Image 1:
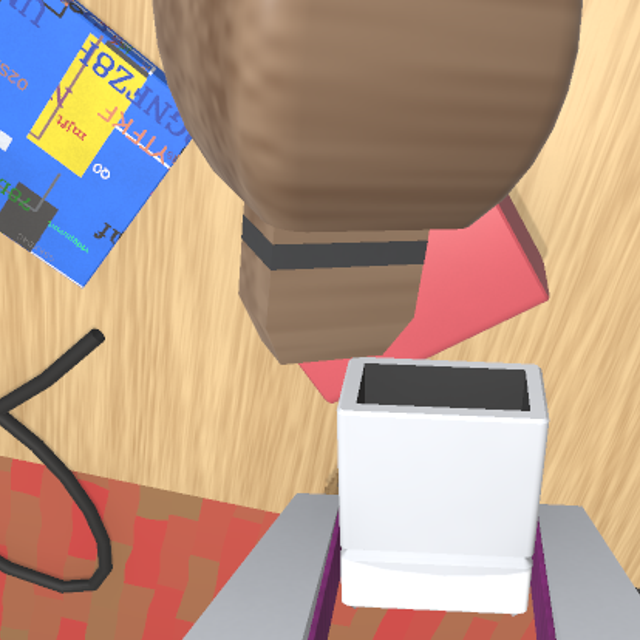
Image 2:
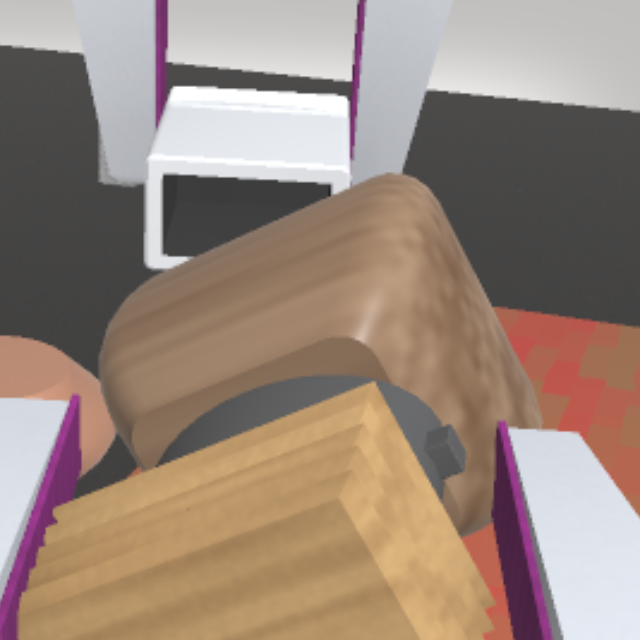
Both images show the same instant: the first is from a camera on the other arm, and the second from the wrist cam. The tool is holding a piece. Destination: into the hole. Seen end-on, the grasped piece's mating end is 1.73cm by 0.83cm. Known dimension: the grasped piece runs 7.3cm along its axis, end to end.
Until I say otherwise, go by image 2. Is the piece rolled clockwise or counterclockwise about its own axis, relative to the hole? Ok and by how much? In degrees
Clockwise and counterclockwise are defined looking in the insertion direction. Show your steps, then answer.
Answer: Across its tip, its midline runs from [319, 268] to [417, 226]
Matched to the hole, that would run from [313, 241] to [422, 254]
So it's rolled about 31° counterclockwise
=> Counterclockwise, 31°
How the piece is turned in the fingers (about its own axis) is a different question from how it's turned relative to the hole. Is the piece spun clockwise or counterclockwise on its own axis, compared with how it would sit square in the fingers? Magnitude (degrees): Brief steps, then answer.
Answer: Across its tip, its midline runs from [319, 268] to [417, 226]
Square in the fingers, that would run from [313, 241] to [422, 254]
So it's rolled about 31° counterclockwise
=> Counterclockwise, 31°
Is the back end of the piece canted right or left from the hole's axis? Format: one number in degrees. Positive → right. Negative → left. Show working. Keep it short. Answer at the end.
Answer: Tip at [367, 247]
50 mm back along its center line: [292, 482]
If it were straight, that would be at [380, 492]
The difference has a component of 88.1 px left
At about 12.59 px/mm, that's 88.1 / 12.59 = 7.0 mm
Its back end leans asin(7.0 / 50) = 8° that way, so its tip points right
=> -8
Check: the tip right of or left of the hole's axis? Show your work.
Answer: Tip at [367, 247], hole at [245, 220]
Gap along the axis ≈ 3.7 mm
Pushed straight in, it lands at [367, 235]
Its miss has a component of 122.1 px right
Scale that way ≈ 8.84 px/mm
Offset = 122.1 / 8.84 = 13.8 mm
=> Right
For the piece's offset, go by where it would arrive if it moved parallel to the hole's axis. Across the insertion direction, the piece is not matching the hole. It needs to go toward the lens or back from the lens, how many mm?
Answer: Toward the lens, 1.1 mm.
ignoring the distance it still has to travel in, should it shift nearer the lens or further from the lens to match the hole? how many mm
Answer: nearer the lens, 1.1 mm
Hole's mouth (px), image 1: [444, 386]
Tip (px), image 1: [322, 347]
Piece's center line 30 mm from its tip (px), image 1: [356, 63]
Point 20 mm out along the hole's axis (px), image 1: [451, 210]
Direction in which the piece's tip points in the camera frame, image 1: [-0.17, 0.83, 0.54]
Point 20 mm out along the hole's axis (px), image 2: [234, 293]
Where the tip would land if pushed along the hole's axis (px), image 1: [323, 377]
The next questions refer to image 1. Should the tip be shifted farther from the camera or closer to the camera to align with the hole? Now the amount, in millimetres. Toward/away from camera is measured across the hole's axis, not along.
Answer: Closer, 2.0 mm
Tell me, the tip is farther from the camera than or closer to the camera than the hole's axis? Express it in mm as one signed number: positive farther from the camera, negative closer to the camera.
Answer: 2.0
